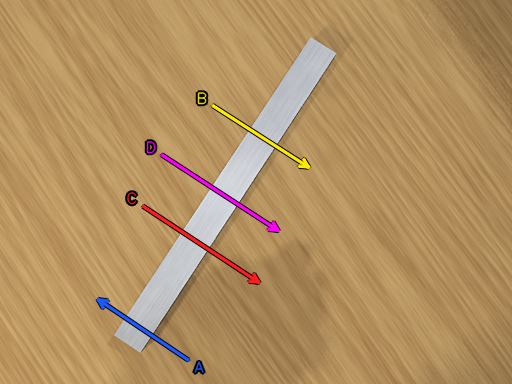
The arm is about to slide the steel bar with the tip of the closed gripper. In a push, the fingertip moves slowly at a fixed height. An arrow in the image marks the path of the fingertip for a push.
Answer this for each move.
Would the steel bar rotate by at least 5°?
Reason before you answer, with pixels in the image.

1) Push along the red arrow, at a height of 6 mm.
Center of mass: [228, 191]
Path: [143, 206] to [258, 282]
Looking along the push, its line passes 43 mm right of the center of mass.
Pushing on the right turns it counterclockwise.
Answer: Yes
